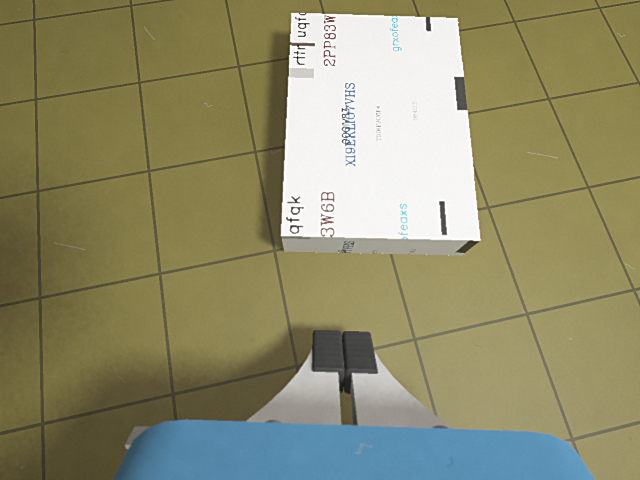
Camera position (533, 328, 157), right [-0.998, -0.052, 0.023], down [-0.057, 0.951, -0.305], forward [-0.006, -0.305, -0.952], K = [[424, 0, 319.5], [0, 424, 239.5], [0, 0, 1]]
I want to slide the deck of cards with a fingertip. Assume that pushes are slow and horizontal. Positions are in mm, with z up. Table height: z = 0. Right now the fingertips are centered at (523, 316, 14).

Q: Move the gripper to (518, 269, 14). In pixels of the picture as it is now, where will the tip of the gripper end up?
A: (361, 209)

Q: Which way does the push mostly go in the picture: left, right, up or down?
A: up

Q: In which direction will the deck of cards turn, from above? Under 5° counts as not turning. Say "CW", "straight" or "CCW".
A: straight

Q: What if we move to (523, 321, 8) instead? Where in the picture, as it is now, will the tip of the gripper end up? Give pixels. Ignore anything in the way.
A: (339, 355)

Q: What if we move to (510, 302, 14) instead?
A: (381, 300)

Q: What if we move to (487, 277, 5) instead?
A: (438, 242)

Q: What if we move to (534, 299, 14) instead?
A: (310, 288)
